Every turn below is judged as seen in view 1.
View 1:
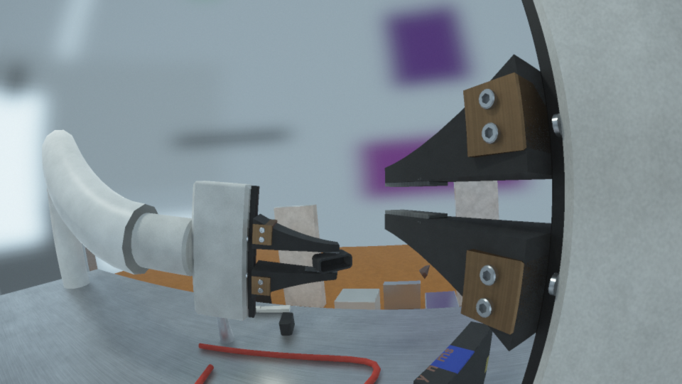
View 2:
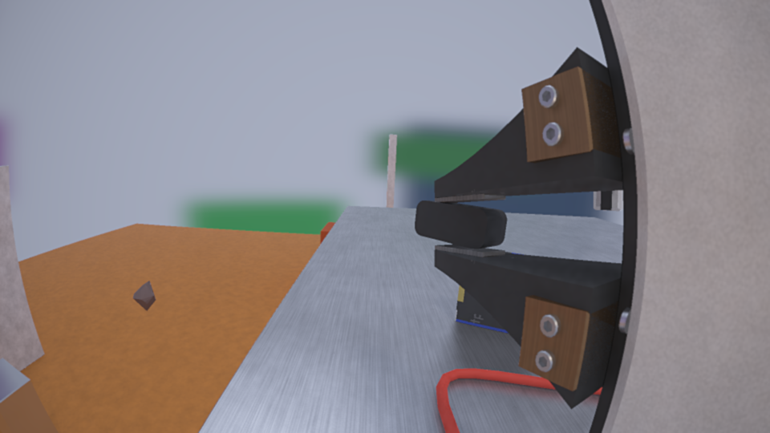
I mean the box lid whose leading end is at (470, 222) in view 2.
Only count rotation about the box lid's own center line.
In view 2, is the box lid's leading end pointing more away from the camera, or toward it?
Away

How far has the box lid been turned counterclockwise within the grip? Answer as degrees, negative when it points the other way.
9

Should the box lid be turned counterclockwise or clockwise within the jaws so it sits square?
Clockwise
